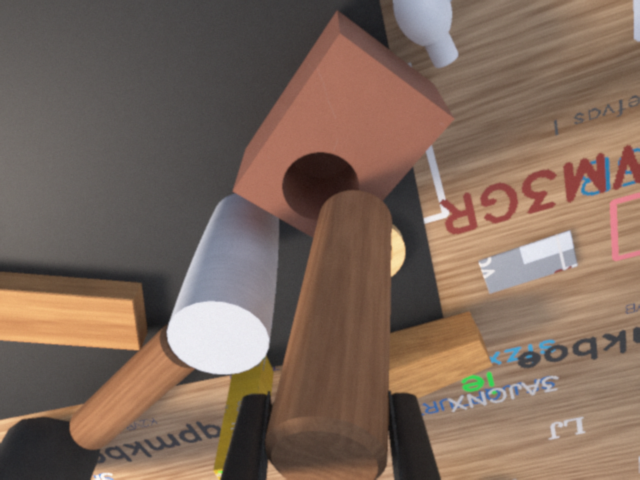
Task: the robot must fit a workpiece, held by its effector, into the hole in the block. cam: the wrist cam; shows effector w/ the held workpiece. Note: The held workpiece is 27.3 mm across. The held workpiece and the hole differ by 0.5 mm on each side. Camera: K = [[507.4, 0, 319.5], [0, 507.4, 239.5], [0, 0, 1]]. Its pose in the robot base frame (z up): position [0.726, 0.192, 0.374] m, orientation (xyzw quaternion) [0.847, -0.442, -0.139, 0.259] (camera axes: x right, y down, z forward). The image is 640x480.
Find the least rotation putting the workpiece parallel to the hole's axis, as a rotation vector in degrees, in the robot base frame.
[5, 4, 0]
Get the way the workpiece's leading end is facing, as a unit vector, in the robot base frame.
[0.08, -0.09, -0.99]
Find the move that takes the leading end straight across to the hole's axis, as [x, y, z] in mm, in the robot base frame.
[2.9, 17.9, 0.0]
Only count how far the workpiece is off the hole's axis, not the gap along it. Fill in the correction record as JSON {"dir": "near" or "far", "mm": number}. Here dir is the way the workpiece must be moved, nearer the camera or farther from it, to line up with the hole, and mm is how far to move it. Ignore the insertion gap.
{"dir": "near", "mm": 13.4}
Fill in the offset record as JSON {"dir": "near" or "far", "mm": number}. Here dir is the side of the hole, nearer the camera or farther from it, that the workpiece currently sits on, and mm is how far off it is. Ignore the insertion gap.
{"dir": "far", "mm": 13.4}
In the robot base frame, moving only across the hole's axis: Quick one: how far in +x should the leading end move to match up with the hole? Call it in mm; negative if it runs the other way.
+2.9
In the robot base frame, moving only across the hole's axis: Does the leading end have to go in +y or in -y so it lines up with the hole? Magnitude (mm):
+y, 17.9 mm
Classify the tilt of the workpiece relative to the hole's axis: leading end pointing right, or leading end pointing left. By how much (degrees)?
Right, 7 degrees
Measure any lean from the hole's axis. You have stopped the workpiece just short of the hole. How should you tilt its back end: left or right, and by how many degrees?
Right, 7°
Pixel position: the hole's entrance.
(320, 187)
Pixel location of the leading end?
(355, 219)
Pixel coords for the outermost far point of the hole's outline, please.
(322, 220)
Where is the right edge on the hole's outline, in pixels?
(359, 185)
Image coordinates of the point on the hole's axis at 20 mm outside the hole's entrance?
(320, 216)
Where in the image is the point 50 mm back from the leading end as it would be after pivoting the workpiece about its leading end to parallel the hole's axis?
(364, 309)
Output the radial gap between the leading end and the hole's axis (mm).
18.2 mm
